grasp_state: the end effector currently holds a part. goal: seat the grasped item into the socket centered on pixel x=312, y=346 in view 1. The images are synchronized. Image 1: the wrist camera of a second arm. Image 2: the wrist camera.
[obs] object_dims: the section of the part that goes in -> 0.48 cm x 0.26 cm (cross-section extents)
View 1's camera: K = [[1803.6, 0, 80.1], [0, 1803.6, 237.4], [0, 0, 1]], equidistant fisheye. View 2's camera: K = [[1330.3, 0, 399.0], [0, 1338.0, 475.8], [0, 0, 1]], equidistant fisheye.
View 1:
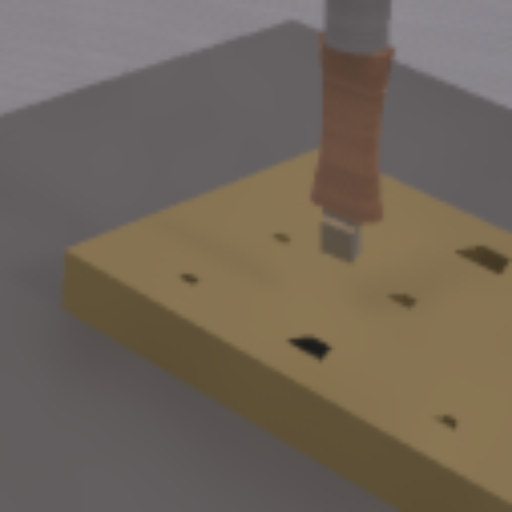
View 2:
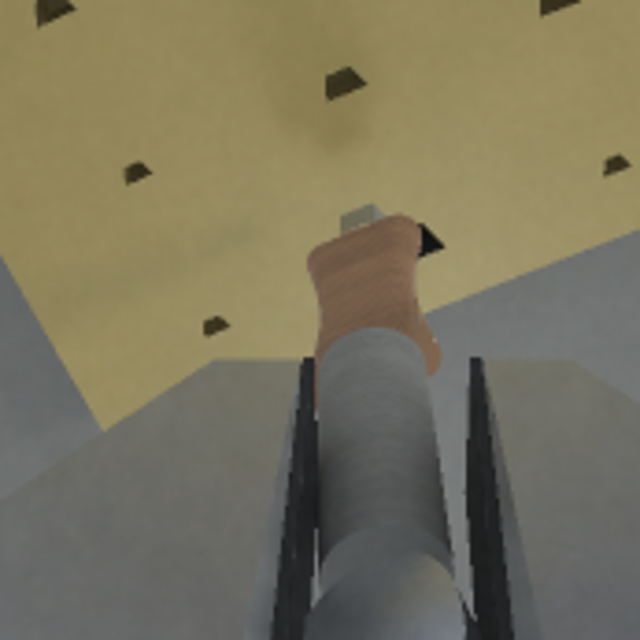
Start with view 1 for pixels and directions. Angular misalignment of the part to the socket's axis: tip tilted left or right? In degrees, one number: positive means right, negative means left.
+2

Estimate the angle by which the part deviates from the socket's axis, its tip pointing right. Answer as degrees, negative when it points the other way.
+2

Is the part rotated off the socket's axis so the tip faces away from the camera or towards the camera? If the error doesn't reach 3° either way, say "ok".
ok

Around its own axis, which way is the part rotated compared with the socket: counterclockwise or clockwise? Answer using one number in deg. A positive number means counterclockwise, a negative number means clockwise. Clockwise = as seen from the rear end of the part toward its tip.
+1

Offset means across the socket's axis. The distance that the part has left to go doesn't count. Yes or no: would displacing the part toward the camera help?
Yes

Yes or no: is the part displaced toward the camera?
No

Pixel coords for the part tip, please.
(342, 254)

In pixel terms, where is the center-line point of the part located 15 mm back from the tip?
(350, 134)

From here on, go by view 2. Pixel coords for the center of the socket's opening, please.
(412, 244)

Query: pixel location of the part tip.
(362, 221)

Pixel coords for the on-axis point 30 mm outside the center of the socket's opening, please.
(453, 402)

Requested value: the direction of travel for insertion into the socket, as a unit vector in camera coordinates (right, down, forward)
[-0.09, -0.53, 0.84]

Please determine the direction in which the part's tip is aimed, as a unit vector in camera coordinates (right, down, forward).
[-0.05, -0.55, 0.83]

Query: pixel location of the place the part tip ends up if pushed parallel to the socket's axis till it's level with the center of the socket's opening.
(356, 188)

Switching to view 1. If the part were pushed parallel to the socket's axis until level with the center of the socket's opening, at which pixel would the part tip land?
(335, 316)
